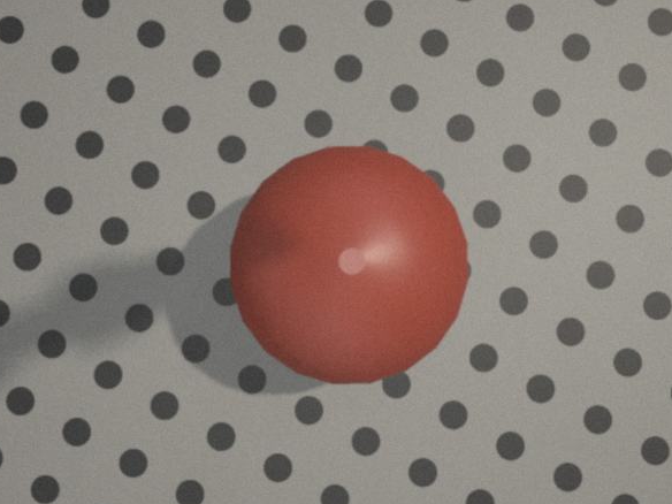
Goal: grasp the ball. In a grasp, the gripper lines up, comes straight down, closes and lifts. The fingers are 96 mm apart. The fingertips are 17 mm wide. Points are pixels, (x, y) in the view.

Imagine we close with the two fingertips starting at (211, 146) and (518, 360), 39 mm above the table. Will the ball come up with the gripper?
Yes
